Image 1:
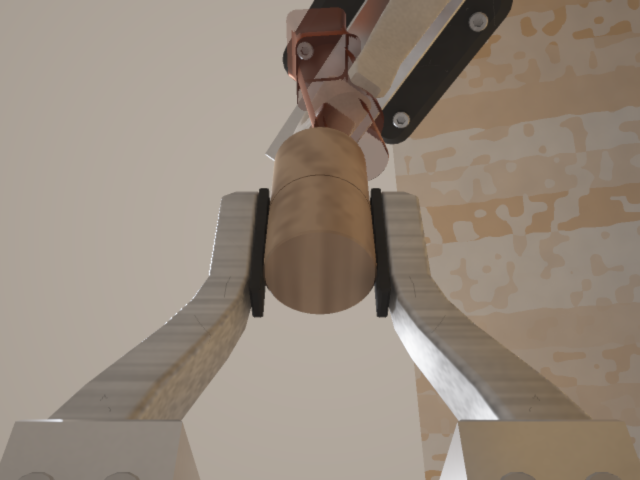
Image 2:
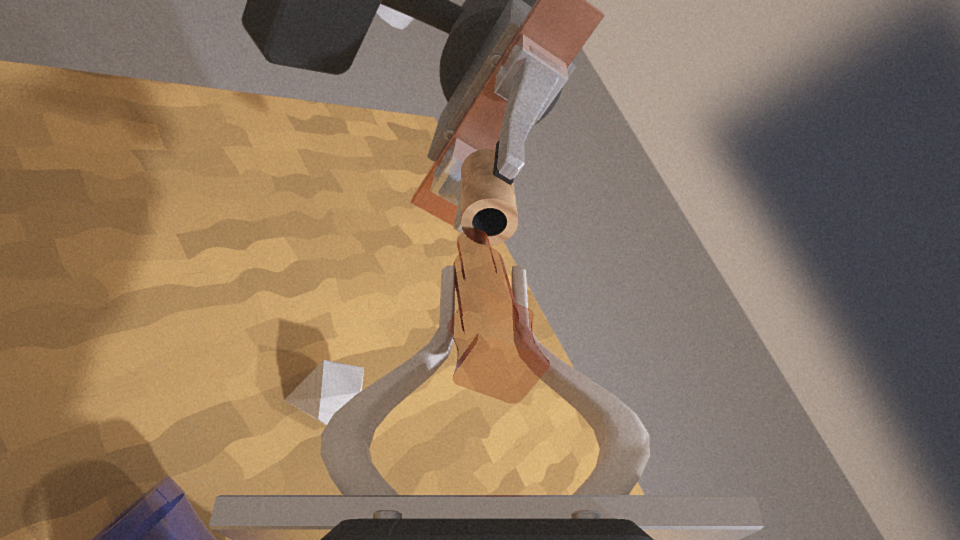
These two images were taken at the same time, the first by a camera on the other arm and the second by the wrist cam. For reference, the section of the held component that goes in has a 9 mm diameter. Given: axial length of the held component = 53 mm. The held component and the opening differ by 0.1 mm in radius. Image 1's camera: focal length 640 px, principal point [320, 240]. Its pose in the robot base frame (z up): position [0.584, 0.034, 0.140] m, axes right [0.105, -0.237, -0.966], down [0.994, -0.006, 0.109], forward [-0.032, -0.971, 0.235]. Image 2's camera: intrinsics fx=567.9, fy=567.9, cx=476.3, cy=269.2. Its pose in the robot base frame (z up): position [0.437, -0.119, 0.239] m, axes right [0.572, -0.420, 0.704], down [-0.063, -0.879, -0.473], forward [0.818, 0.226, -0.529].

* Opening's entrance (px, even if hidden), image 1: [319, 167]
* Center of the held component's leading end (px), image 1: [363, 161]
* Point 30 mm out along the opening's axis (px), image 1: [319, 90]
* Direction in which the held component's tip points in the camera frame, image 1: [0.16, 0.61, -0.77]
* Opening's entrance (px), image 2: [489, 222]
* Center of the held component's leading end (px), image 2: [472, 241]
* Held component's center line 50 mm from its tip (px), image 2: [499, 360]
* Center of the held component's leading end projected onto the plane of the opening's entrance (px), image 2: [472, 240]
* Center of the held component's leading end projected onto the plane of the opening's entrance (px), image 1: [364, 163]

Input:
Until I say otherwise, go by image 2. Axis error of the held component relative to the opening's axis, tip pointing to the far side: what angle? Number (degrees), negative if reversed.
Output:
7

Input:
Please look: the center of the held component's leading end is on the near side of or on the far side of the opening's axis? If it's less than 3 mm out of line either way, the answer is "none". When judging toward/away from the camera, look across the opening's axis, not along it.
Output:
Far side

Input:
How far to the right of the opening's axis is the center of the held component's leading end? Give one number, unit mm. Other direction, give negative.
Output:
-5.0

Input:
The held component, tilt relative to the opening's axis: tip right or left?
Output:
Left

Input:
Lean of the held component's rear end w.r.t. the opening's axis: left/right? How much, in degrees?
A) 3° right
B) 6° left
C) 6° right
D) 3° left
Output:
C

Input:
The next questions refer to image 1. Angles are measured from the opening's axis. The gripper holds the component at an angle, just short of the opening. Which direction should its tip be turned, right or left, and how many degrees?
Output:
Left, 9 degrees

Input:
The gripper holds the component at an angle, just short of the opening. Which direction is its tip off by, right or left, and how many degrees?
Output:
Right, 9 degrees
